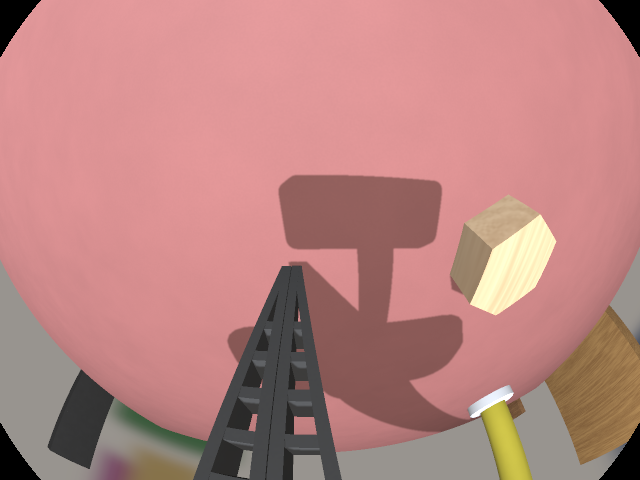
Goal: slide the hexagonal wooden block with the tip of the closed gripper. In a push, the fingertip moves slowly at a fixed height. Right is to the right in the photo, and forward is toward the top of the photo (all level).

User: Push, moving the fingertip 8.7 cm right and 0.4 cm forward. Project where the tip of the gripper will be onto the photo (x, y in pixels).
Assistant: (486, 256)

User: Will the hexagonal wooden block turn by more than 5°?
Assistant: No

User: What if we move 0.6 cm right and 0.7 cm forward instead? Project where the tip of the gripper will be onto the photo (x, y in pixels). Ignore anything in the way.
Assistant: (307, 257)
